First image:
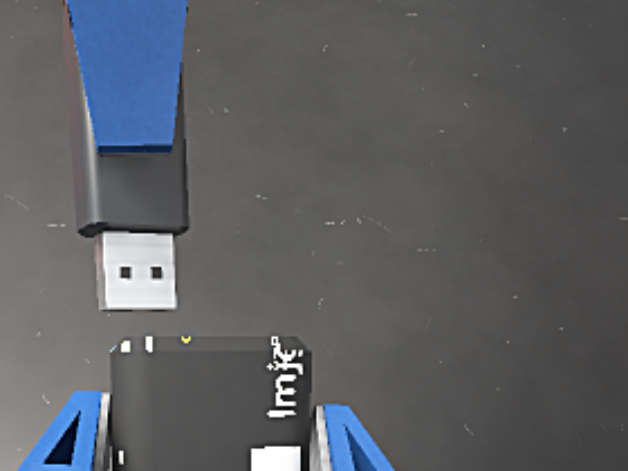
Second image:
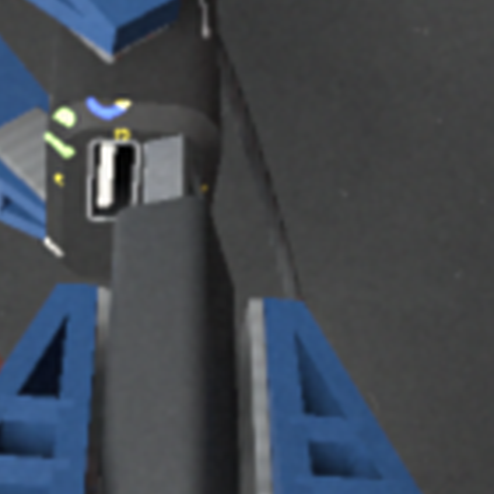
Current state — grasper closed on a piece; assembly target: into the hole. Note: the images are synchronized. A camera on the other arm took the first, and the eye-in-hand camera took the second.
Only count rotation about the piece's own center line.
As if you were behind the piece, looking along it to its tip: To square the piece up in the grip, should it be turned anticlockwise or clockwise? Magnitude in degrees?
clockwise, 20°
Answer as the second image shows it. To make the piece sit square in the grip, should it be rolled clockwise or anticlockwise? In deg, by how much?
clockwise, 20°
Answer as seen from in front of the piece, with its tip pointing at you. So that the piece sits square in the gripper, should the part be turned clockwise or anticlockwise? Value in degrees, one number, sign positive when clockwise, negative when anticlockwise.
-20
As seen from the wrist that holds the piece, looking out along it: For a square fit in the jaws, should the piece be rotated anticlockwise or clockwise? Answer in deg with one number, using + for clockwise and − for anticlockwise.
20
